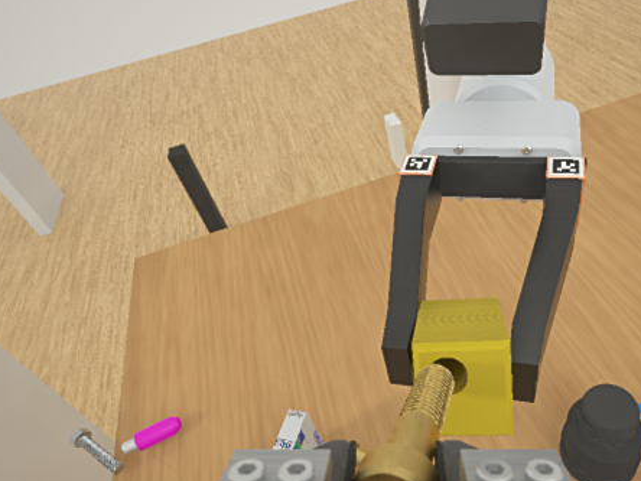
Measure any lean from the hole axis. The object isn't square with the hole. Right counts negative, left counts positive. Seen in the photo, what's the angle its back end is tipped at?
7°
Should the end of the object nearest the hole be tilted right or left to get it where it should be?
left
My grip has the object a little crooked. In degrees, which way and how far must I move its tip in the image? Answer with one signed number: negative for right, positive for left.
7°
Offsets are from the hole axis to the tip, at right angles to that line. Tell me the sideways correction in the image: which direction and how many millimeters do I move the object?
Right, 4 mm
